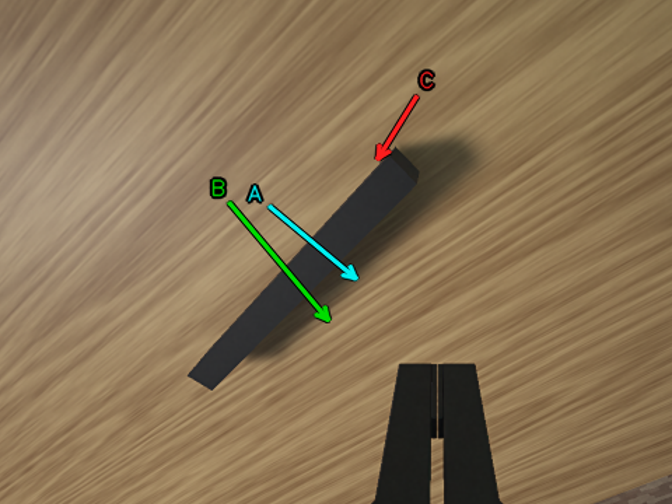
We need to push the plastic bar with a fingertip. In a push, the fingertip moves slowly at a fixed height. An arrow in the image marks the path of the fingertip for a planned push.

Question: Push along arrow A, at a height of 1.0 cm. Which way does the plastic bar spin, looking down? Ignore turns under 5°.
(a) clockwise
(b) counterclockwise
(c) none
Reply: a
